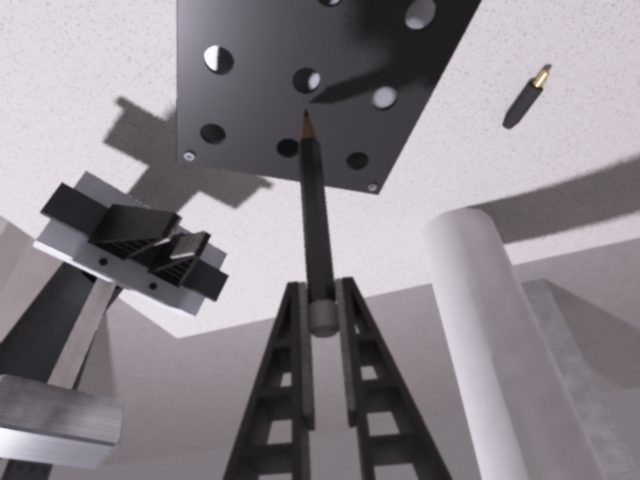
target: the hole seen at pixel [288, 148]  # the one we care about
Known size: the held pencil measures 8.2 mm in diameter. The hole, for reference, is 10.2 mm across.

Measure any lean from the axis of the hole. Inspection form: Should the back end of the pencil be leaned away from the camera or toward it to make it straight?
The back end should be leaned 7° toward the camera.
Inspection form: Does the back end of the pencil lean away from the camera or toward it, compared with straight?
The back end leans 7° away from the camera.
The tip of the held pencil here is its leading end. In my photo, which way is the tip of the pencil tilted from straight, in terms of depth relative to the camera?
Toward the camera
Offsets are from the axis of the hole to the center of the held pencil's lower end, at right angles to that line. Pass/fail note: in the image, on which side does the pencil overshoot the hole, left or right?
Right
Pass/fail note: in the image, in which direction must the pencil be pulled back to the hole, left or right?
Left
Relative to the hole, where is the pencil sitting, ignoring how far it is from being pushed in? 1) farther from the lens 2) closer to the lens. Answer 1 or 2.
2
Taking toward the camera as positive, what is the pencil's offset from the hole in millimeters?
20.2 mm
